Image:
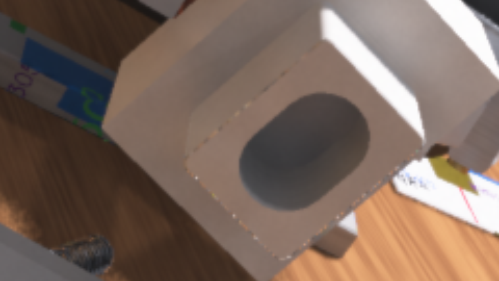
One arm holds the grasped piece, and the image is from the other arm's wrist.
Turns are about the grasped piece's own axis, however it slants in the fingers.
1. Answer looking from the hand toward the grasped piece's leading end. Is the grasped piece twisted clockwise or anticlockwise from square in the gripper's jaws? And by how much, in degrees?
Anticlockwise, 16 deg
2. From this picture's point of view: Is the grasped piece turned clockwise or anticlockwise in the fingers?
Clockwise
